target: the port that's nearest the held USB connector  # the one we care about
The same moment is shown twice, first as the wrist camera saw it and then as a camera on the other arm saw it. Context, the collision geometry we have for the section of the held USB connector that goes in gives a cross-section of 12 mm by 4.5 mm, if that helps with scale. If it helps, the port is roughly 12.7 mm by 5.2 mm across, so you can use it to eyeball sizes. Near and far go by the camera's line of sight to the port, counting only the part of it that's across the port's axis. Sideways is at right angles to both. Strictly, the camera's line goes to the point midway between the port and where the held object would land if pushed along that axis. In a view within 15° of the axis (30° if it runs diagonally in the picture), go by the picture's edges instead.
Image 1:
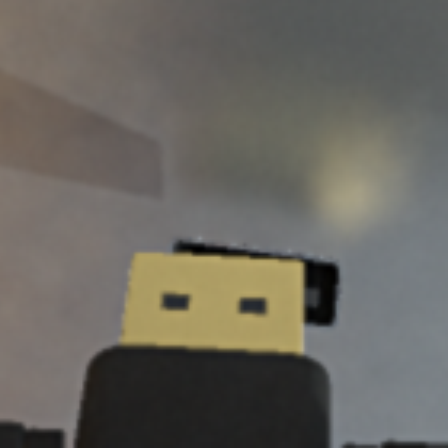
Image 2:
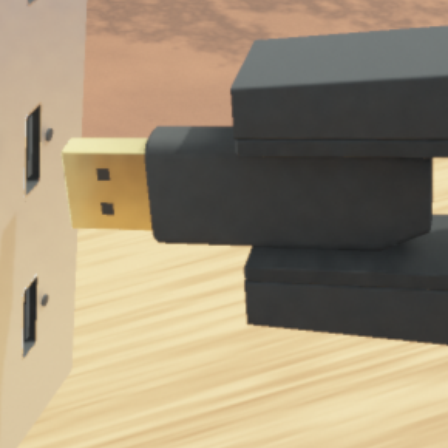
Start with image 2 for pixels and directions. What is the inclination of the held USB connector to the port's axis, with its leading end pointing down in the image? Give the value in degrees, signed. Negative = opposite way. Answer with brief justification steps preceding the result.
Leading end at [70, 183]
30 mm back along its center line: [289, 187]
If it were straight, that would be at [283, 230]
The difference has a component of 43.7 px up in the image
At about 7.7 px/mm, that's 43.7 / 7.7 = 5.7 mm
Its rear end leans asin(5.7 / 30) = 11° that way, so its leading end points down in the image
Final answer: 11
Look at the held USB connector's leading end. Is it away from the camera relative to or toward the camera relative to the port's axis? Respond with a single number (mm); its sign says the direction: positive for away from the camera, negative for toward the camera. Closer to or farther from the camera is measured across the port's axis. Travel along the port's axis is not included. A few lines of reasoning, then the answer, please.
Image 2: leading end at [70, 183], port at [32, 150]
Image 1: leading end at [215, 282], port at [253, 283]
Let g be the gap along the axis, d the offset away from image 2's camera, and s the offset downward in image 2
s ≈ 3.4 mm
In image 2 it looks 6.1 mm out along the axis: 0.94 g + 0.35 d = 6.1
In image 1 it looks 0.8 mm out along the axis: 0.5 g + 0.83 d - 0.25 s = 0.8
Solving: g = 7.4 mm, d = -2.5 mm
Final answer: -2.5
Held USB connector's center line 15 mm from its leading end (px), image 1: [205, 424]
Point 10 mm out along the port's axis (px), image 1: [227, 354]
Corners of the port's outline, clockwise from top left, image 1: [173, 239], [340, 263], [334, 328], [168, 303]
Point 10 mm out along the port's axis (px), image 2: [98, 164]
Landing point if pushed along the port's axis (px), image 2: [21, 172]
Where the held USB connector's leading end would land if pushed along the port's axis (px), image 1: [235, 232]
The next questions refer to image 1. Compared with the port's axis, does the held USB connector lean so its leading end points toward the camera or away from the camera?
Toward
